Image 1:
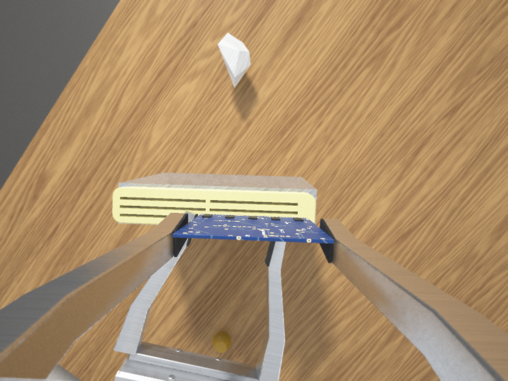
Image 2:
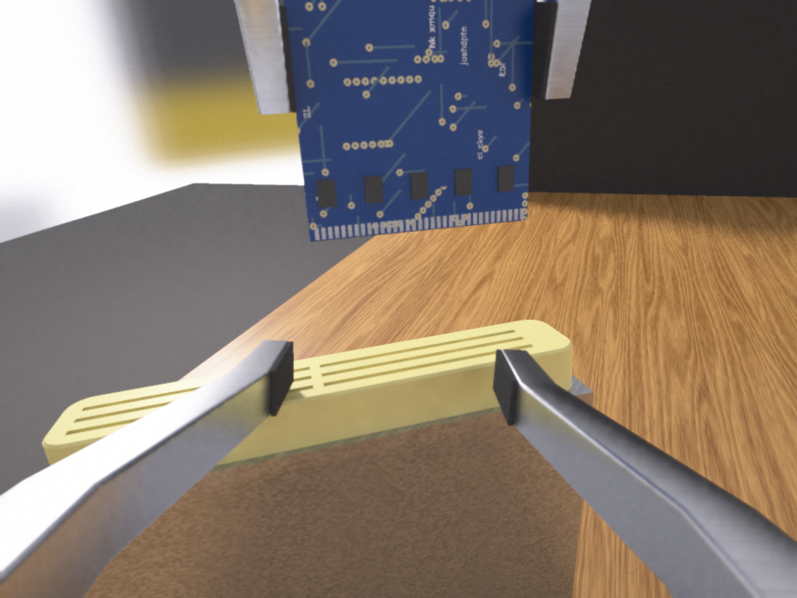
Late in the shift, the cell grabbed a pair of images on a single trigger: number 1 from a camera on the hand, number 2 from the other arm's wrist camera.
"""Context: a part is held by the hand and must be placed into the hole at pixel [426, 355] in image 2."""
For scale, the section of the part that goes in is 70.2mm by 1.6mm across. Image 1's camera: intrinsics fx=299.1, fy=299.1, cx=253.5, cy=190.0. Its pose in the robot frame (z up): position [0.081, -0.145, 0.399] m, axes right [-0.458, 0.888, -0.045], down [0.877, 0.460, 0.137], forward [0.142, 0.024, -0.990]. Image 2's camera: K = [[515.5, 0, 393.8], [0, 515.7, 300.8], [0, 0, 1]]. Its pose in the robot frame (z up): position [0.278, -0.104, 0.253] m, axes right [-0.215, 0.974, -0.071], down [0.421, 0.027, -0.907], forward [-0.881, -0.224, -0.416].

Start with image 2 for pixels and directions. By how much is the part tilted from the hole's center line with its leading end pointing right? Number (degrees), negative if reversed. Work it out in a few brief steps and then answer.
Leading end at (422, 230)
50 mm back along its center line: (416, 55)
If it were straight, that would be at (409, 55)
The difference has a component of 6.7 px right
At about 3.56 px/mm, that's 6.7 / 3.56 = 1.9 mm
Its back end leans asin(1.9 / 50) = 2° that way, so its leading end points left
=> -2
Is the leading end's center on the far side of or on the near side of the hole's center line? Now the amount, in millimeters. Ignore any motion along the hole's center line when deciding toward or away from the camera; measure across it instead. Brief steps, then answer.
Leading end at (422, 230), hole at (426, 355)
Gap along the axis ≈ 42.5 mm
Pushed straight in, it lands at (431, 353)
Its miss has a component of 2.2 px to the far side
Scale that way ≈ 1.27 px/mm
Offset = 2.2 / 1.27 = 1.7 mm
=> Far side, 1.7 mm
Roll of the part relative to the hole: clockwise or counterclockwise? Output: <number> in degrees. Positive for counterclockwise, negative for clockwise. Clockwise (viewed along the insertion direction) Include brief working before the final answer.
Across its leading end, its midline runs from (314, 241) to (522, 220)
Matched to the hole, that would run from (314, 241) to (522, 220)
So it's rolled about 0°
=> 0
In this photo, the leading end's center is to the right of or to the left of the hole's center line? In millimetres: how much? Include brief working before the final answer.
Leading end at (422, 230), hole at (426, 355)
Gap along the axis ≈ 42.5 mm
Pushed straight in, it lands at (431, 353)
Its miss has a component of 5.9 px right
Scale that way ≈ 2.95 px/mm
Offset = 5.9 / 2.95 = 2.0 mm
=> Right, 2.0 mm
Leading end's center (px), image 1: (254, 216)
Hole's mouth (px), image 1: (253, 211)
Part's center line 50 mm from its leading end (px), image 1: (253, 230)
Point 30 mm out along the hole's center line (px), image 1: (251, 216)
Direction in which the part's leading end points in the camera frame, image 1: [0.01, -0.05, 1.00]
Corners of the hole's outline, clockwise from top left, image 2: (323, 373), (520, 336), (523, 339), (324, 376)
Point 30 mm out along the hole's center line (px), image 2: (419, 270)
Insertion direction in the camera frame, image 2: [0.09, 0.94, 0.33]
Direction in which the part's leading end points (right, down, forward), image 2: [0.06, 0.94, 0.33]
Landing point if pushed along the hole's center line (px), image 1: (256, 210)
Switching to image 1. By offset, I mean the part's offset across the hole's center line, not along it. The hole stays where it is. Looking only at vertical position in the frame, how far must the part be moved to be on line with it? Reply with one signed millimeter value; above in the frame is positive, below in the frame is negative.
-1.1 mm
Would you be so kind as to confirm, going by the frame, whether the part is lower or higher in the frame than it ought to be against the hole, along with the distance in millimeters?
Higher, 1.1 mm
